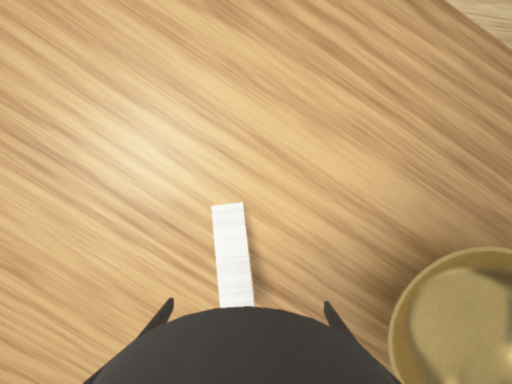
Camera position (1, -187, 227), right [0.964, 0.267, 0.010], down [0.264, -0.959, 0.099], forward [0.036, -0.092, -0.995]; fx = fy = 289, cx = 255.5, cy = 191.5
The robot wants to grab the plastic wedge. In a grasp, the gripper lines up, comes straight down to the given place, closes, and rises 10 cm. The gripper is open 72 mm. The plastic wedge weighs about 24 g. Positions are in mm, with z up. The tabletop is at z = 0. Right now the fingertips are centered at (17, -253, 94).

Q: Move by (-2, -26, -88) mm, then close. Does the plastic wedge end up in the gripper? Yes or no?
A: Yes

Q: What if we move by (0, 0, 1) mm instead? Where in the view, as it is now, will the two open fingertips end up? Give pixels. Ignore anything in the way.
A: (173, 304) and (324, 307)

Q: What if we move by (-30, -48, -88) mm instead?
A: (151, 296) and (242, 298)

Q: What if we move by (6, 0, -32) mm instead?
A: (199, 279) and (320, 282)

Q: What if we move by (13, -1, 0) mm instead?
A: (199, 312) and (348, 315)
